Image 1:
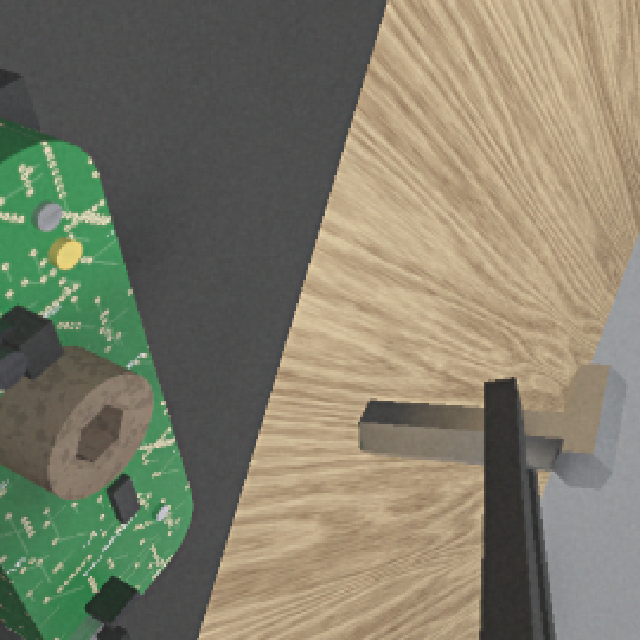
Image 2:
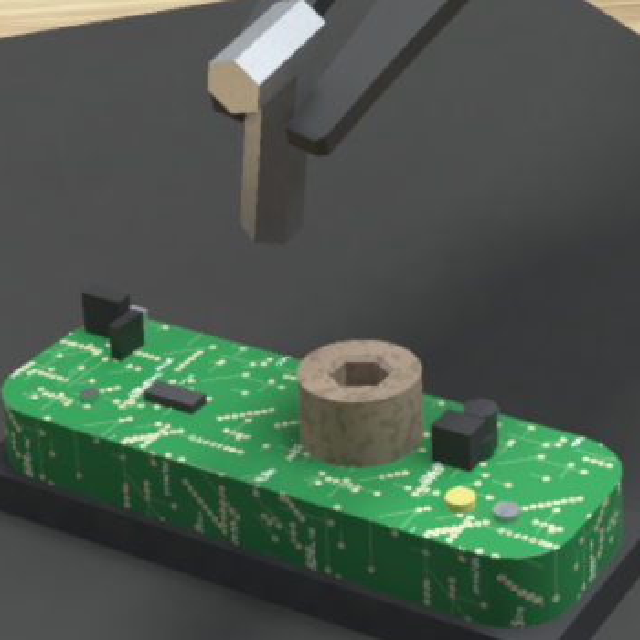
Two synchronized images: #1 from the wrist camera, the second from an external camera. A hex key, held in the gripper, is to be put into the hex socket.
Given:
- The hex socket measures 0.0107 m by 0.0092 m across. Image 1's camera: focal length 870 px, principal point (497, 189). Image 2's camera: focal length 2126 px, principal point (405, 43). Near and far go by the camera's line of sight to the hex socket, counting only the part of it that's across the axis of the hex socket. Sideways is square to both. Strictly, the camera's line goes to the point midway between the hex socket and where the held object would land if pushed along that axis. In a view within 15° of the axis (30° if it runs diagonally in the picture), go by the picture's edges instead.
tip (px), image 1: (368, 427)
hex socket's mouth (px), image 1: (104, 435)
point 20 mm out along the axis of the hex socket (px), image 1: (200, 485)
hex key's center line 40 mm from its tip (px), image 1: (597, 445)
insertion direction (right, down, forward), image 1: [-0.90, -0.30, 0.31]
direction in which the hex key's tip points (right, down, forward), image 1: [-0.95, 0.01, 0.30]
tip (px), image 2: (270, 227)
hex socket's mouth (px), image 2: (359, 370)
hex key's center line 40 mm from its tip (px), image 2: (283, 31)
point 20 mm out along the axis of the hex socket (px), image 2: (355, 267)
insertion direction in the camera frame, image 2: [0.03, 0.93, 0.36]
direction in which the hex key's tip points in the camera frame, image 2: [-0.09, 0.79, 0.61]
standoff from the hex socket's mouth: 0.037 m
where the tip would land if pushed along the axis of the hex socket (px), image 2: (281, 428)
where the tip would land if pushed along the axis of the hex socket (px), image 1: (198, 350)

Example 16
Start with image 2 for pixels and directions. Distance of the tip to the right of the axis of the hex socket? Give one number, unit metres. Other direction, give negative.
-0.014

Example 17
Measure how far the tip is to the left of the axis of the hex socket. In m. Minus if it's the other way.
+0.014

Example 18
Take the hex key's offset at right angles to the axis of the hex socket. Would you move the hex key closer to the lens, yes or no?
No

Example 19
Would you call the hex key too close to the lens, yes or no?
Yes

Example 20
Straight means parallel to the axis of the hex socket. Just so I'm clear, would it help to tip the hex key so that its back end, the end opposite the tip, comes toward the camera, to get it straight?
No

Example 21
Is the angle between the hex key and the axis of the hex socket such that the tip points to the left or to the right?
left

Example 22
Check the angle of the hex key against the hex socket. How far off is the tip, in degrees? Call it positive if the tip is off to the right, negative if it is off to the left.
-5°
